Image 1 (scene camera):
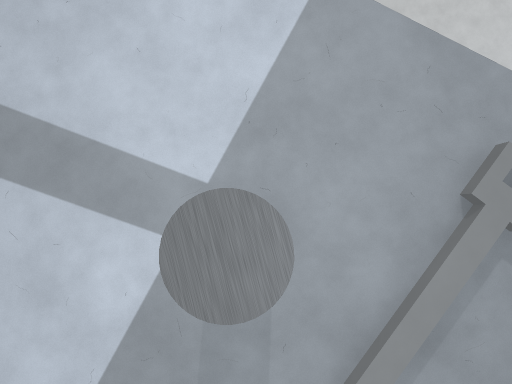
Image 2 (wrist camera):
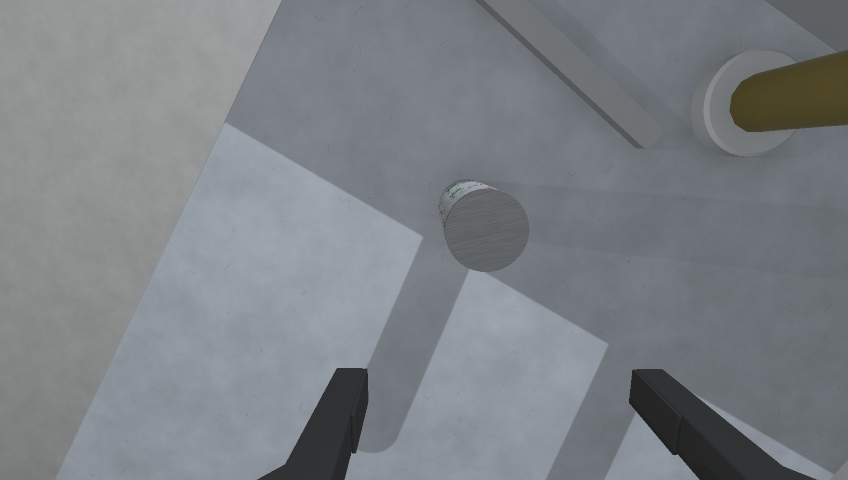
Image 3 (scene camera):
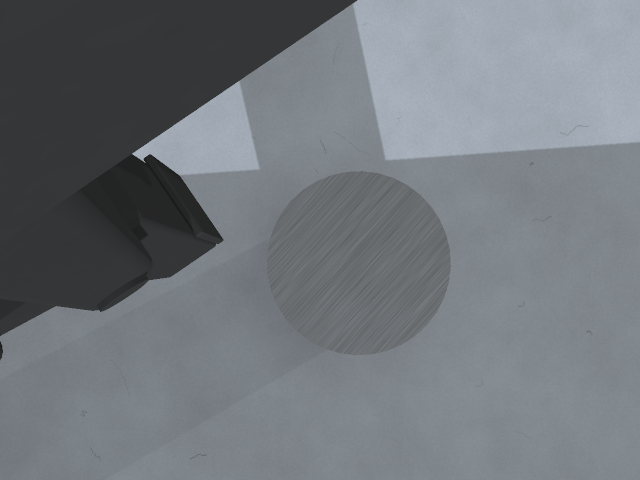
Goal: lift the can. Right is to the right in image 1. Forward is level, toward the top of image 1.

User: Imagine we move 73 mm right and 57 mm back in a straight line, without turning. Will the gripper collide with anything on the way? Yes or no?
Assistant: No
